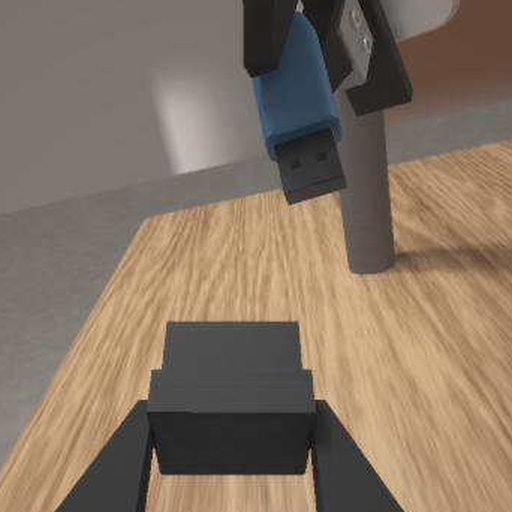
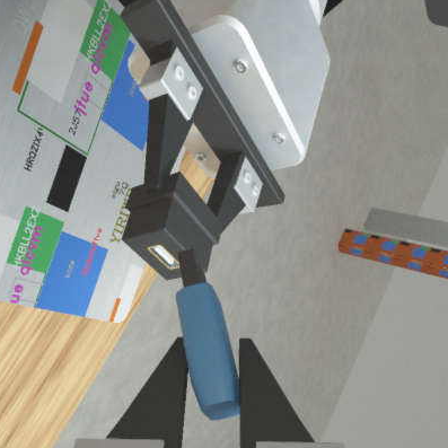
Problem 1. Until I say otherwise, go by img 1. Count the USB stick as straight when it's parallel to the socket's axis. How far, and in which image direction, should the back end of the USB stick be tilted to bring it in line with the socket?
7° to the right
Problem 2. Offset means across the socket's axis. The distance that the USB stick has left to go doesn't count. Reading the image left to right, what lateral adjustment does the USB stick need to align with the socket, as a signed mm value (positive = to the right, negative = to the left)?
-18 mm
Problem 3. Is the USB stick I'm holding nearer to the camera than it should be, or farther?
It's nearer than it should be.
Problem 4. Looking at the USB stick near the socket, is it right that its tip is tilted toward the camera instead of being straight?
No
